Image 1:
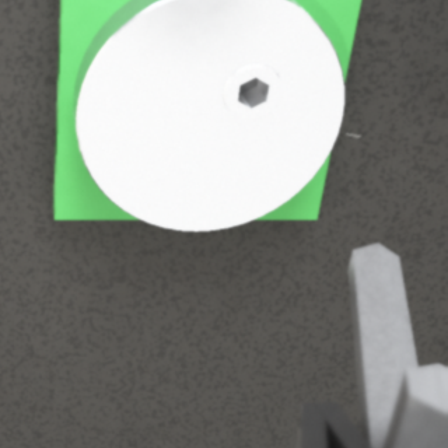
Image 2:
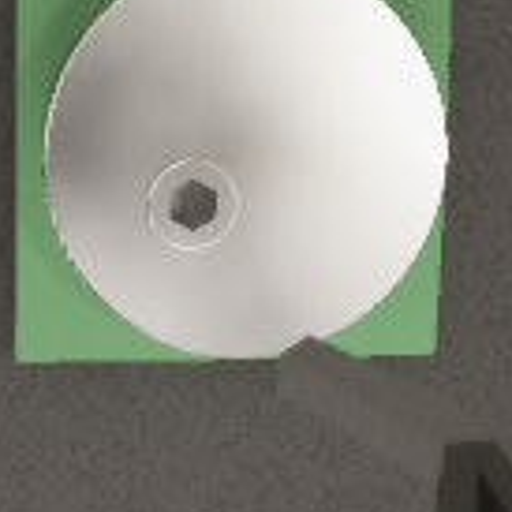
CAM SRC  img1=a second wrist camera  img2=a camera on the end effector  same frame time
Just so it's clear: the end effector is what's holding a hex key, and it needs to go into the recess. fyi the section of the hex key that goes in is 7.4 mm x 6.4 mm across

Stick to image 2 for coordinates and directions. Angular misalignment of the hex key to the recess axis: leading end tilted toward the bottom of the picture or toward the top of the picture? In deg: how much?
1° down
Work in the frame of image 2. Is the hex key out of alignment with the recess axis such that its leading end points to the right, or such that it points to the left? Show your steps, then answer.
Leading end at (305, 369)
20 mm back along its center line: (417, 429)
If it were straight, that would be at (356, 437)
The difference has a component of 63.5 px to the right
At about 11.36 px/mm, that's 63.5 / 11.36 = 5.6 mm
Its tail end leans asin(5.6 / 20) = 16° that way, so its leading end points to the left
Final answer: Left
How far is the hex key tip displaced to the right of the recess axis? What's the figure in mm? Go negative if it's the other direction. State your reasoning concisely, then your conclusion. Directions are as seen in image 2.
Leading end at (305, 369), recess at (193, 205)
Gap along the axis ≈ 71.7 mm
Pushed straight in, it lands at (195, 226)
Its miss has a component of 3.2 px to the right
Scale that way ≈ 6.89 px/mm
Offset = 3.2 / 6.89 = 0.5 mm
Final answer: +0.5
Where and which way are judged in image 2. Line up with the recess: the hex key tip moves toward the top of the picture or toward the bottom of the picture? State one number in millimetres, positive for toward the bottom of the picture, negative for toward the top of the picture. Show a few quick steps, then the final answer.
Leading end at (305, 369), recess at (193, 205)
Gap along the axis ≈ 71.7 mm
Pushed straight in, it lands at (195, 226)
Its miss has a component of 20.9 px toward the bottom of the picture
Scale that way ≈ 6.87 px/mm
Offset = 20.9 / 6.87 = 3.0 mm
Final answer: -3.0
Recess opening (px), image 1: (253, 93)
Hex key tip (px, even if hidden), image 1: (372, 262)
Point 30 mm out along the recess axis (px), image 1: (292, 154)
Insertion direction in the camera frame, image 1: [0.00, -0.49, 0.87]
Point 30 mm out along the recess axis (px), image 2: (228, 248)
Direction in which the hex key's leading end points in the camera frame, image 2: [-0.28, -0.11, 0.95]
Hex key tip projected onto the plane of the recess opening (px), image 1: (253, 80)
